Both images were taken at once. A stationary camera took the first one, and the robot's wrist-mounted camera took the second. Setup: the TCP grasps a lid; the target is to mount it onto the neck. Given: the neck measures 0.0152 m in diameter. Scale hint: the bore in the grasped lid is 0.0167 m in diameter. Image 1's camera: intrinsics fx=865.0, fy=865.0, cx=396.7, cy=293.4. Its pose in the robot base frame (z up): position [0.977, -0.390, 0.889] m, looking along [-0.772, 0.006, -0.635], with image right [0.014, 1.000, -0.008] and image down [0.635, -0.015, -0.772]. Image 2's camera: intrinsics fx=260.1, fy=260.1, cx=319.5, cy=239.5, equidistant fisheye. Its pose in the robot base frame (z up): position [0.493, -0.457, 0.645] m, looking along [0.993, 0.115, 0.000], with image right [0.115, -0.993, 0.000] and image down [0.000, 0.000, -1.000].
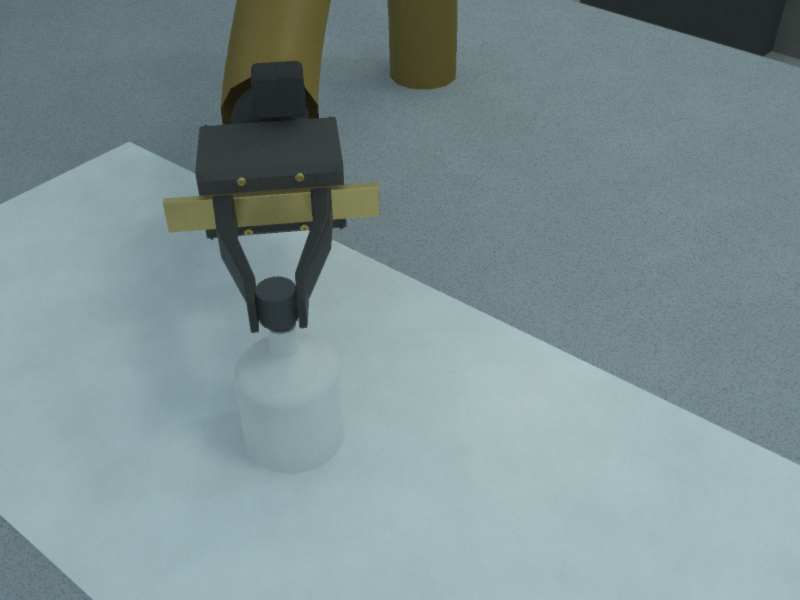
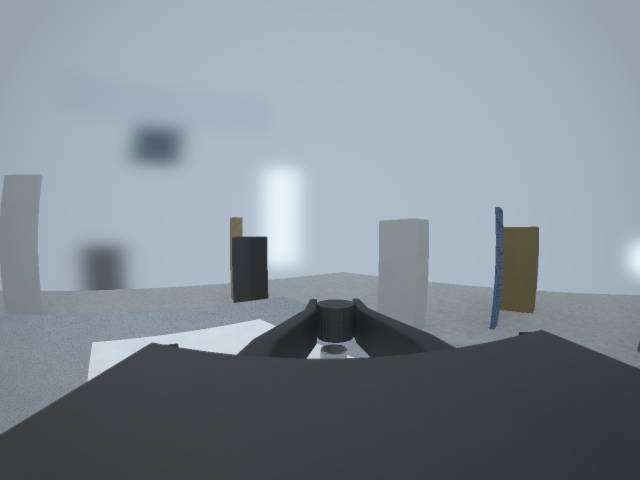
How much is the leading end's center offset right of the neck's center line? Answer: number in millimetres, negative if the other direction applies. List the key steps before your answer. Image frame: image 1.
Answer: Leading end at (278, 317), neck at (281, 324)
Gap along the axis ≈ 7.1 mm
Pushed straight on, it lands at (280, 327)
Its miss has a component of 2.0 px left
Scale that way ≈ 1.9 px/mm
Offset = 2.0 / 1.9 = 1.1 mm
Answer: -1.1

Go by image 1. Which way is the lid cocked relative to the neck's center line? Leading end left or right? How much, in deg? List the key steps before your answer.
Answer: Leading end at (278, 317)
10 mm back along its center line: (277, 302)
If it were straight, that would be at (277, 302)
The difference has a component of 0.0 px left
At about 1.95 px/mm, that's 0.0 / 1.95 = 0.0 mm
Its rear end leans asin(0.0 / 10) = 0° that way
Answer: 0 deg

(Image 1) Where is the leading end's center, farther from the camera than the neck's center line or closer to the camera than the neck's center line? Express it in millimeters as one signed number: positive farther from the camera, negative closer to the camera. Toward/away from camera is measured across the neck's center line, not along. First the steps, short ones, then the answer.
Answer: Image 1: leading end at (278, 317), neck at (281, 324)
Image 2: leading end at (335, 336), neck at (333, 349)
Let g be the gap along the axis, d the offset away from image 1's camera, and s the offset to the right in image 1
s ≈ -1.0 mm
In image 1 it looks 3.9 mm out along the axis: 0.76 g + 0.66 d = 3.9
In image 2 it looks 7.4 mm out along the axis: 0.91 g - 0.4 d - 0.05 s = 7.4
Solving: g = 7.1 mm, d = -2.3 mm
Answer: -2.3
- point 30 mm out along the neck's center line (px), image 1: (276, 280)
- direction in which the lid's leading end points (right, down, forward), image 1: [0.01, 0.77, 0.64]
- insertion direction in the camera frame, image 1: [0.01, 0.77, 0.64]
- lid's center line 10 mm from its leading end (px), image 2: (335, 319)
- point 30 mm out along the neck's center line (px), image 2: (334, 298)
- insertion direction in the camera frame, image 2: [0.00, 1.00, 0.00]
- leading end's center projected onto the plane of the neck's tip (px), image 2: (335, 347)

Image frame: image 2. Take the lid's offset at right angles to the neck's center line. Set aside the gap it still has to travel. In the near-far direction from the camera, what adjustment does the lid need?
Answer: Move it nearer the camera.

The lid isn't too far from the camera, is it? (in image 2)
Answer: Yes, it is.
